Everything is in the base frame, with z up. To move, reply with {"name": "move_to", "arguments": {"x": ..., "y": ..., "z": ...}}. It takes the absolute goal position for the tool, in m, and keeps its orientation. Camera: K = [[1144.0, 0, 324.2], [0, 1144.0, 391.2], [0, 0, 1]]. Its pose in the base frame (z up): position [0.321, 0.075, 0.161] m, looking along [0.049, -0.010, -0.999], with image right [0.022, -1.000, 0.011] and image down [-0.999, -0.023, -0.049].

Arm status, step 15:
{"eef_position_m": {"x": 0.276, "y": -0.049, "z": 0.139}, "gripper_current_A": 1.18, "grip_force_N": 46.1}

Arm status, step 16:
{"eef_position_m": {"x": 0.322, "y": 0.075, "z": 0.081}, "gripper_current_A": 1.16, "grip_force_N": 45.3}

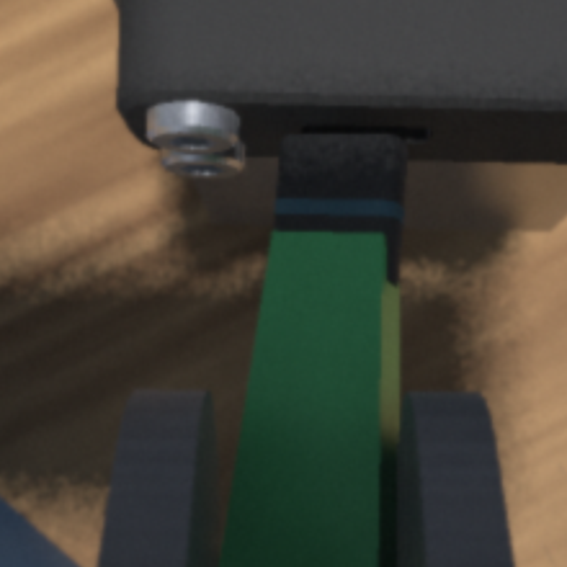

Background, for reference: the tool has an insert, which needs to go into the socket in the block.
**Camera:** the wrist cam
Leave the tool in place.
{"name": "move_to", "arguments": {"x": 0.322, "y": 0.075, "z": 0.081}}
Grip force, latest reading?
45.3 N
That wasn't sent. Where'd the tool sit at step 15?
{"x": 0.276, "y": -0.049, "z": 0.139}
